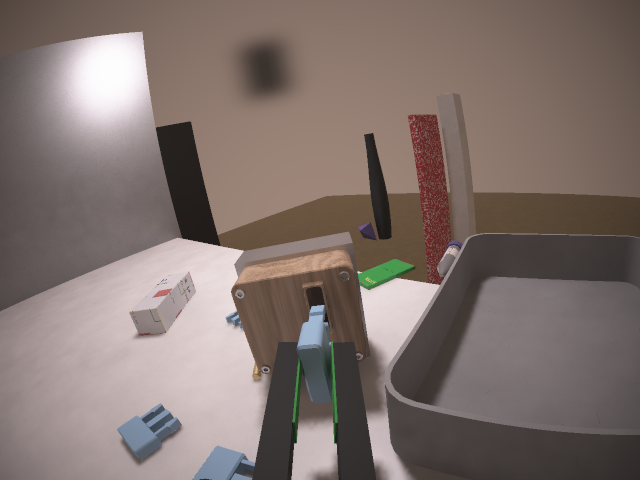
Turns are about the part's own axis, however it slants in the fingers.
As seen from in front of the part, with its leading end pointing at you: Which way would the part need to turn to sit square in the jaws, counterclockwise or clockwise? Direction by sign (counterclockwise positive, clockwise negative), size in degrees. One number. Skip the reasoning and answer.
10
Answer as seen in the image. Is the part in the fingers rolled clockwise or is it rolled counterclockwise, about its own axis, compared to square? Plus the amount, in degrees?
counterclockwise, 10°
